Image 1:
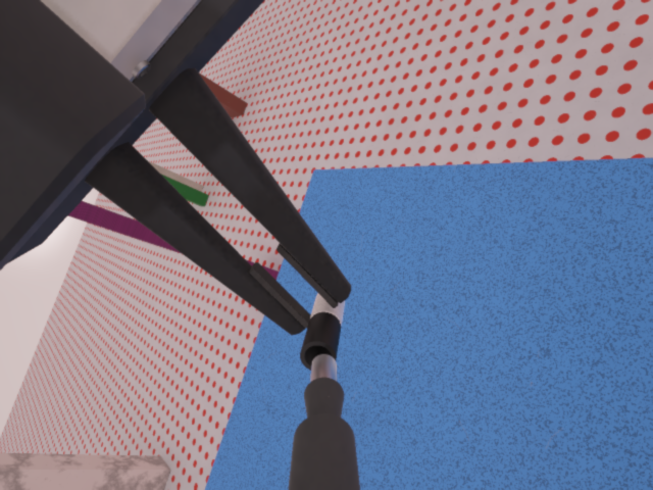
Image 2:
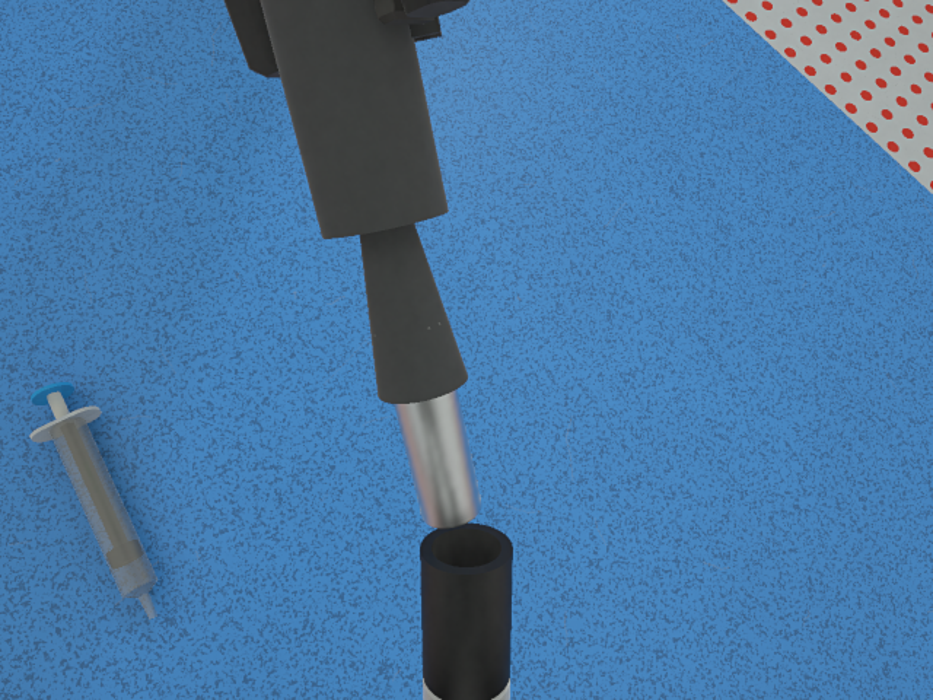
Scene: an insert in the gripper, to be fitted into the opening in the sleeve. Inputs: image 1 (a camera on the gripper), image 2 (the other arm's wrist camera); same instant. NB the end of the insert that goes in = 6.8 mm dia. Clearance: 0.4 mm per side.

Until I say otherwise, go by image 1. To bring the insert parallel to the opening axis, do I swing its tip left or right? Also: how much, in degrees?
5.1° right

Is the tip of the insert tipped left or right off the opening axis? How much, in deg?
5.1° left

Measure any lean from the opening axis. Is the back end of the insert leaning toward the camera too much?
Yes

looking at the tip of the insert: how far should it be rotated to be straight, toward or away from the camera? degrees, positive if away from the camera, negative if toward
-10.2°

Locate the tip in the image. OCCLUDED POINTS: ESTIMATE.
[323, 365]

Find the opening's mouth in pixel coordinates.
[317, 357]

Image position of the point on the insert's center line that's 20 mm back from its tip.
[324, 407]

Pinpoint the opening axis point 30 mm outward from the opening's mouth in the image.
[299, 439]

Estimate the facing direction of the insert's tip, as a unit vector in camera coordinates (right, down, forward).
[-0.01, -0.21, 0.98]

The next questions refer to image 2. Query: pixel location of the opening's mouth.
[466, 546]

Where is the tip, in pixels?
[452, 511]

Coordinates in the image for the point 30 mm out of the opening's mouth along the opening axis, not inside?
[466, 275]

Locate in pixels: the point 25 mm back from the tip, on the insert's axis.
[402, 294]

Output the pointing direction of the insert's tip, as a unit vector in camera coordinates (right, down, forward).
[0.19, 0.94, 0.29]

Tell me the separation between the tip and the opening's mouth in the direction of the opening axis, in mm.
4

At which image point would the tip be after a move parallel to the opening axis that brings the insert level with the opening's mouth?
[452, 540]

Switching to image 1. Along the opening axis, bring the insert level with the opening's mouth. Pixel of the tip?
[325, 357]

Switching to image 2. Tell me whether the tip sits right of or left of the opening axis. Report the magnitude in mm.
2 mm left

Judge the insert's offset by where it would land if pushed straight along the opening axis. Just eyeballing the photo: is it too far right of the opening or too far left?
It's too far left.
